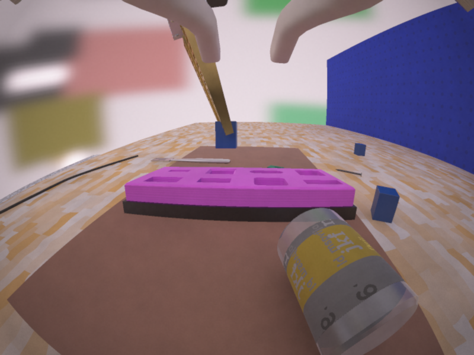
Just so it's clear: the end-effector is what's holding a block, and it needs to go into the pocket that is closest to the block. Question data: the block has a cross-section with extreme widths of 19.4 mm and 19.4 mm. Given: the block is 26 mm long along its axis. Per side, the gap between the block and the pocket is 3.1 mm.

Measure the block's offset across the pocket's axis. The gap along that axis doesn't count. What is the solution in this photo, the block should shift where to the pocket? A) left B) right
A
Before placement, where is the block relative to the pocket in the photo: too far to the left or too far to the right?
It's too far to the right.
